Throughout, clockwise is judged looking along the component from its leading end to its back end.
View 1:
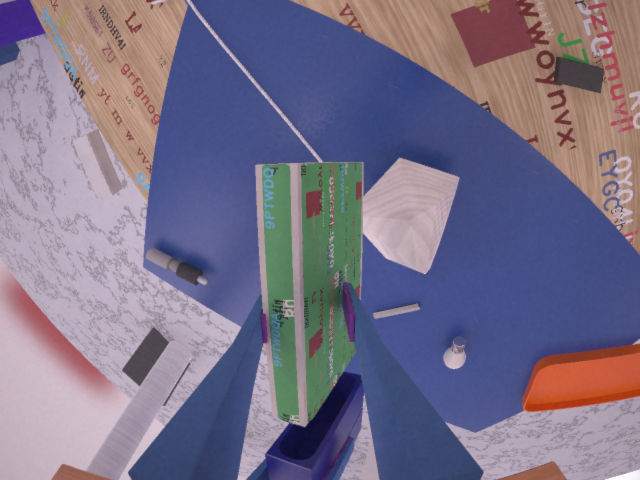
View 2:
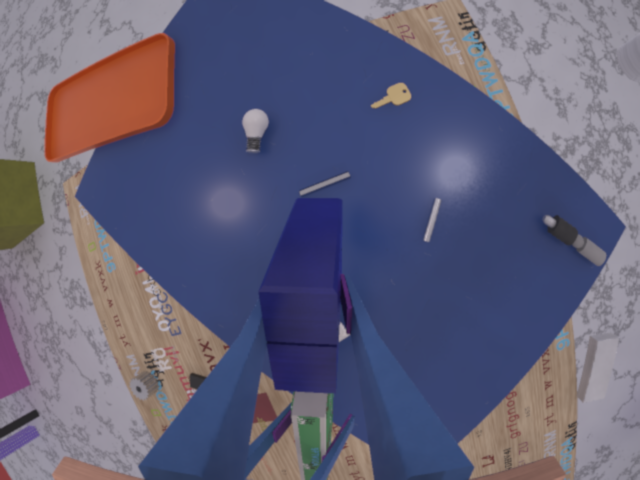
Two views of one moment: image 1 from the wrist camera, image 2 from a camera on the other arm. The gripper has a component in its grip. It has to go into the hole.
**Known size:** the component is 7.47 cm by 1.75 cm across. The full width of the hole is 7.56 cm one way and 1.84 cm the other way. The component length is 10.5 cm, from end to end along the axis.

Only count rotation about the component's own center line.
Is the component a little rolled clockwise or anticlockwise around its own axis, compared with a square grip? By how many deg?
25 degrees anticlockwise
